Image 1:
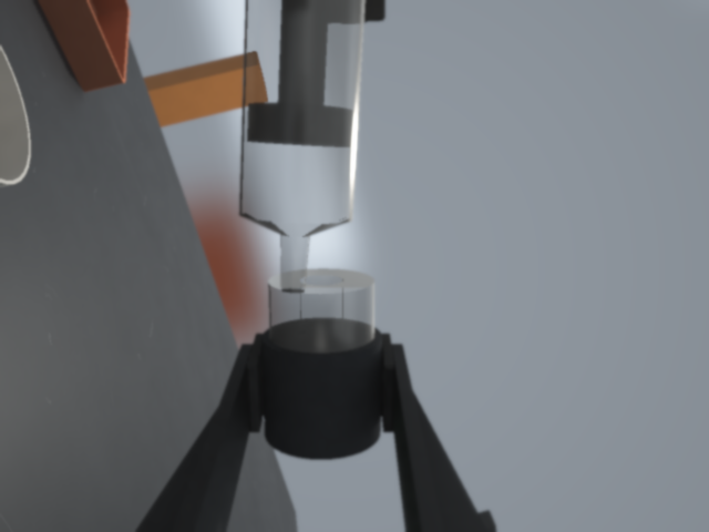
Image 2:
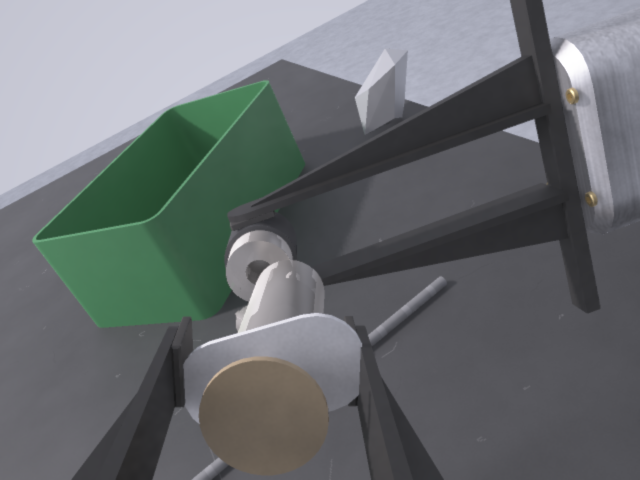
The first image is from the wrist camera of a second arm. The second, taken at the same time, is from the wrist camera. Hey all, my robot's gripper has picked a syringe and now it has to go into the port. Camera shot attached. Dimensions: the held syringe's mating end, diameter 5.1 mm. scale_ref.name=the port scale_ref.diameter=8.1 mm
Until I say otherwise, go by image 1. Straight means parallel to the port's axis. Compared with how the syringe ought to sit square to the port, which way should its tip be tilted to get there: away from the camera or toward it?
Away from the camera

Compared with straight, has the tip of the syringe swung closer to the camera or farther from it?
closer
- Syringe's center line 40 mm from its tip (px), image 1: (303, 49)
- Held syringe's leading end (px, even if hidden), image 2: (292, 277)
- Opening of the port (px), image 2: (259, 272)
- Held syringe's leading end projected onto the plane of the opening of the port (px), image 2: (292, 277)
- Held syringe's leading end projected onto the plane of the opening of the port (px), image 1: (292, 292)
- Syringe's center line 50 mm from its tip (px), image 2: (277, 354)
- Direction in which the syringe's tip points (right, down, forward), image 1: [-0.05, 0.98, 0.16]
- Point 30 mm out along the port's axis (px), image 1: (320, 113)

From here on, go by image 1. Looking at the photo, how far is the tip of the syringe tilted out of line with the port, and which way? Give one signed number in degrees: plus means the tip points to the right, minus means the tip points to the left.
-3°
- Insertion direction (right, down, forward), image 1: [0.00, 0.97, 0.22]
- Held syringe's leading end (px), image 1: (292, 290)
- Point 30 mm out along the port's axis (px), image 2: (253, 315)

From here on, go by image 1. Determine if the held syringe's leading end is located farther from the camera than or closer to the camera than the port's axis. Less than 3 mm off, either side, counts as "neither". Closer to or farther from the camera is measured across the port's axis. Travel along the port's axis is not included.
Closer

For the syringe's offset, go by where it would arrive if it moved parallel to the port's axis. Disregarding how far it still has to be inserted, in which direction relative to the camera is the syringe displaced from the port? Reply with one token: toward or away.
toward
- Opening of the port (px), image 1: (321, 280)
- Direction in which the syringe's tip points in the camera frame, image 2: [0.04, -0.27, 0.96]

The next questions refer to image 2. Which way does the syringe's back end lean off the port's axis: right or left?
Left

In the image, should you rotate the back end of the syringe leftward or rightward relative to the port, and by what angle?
Rightward, 4°

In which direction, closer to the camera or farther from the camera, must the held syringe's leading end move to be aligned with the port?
Closer

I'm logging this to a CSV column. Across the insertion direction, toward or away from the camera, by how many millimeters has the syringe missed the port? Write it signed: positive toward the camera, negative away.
-1
